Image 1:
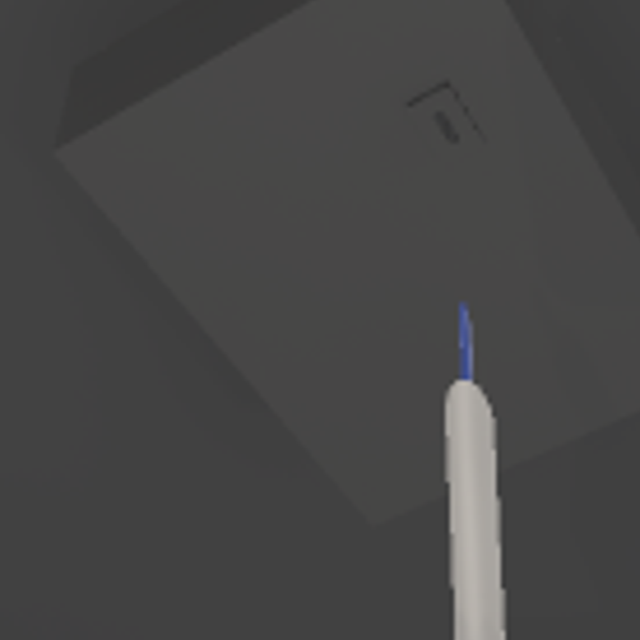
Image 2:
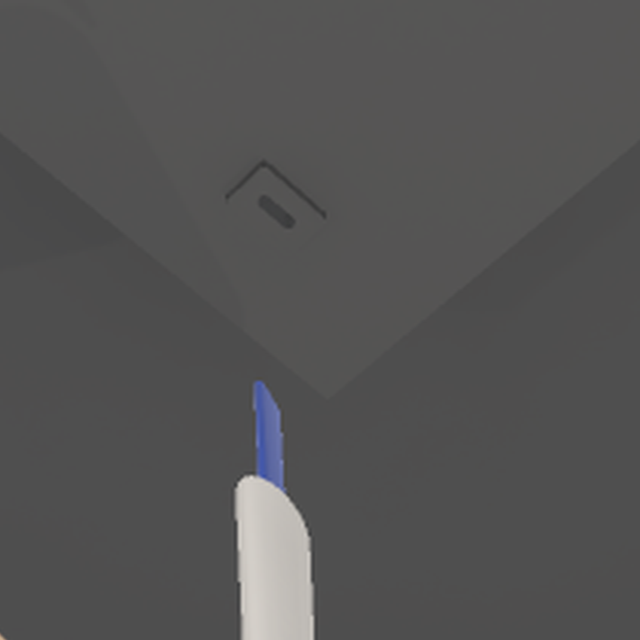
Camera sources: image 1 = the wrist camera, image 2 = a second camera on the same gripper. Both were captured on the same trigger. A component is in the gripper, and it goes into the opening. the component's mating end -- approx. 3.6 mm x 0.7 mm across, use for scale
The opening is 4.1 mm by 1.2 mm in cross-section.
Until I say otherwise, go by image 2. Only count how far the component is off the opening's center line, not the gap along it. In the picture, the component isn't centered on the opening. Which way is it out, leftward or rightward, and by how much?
Leftward, 1.0 mm
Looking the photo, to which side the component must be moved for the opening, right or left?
Right
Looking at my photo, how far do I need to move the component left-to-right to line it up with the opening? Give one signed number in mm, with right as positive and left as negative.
+1.0 mm
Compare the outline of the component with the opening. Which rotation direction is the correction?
Counterclockwise
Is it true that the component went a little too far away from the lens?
No
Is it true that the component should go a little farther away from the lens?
Yes
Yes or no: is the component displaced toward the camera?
Yes
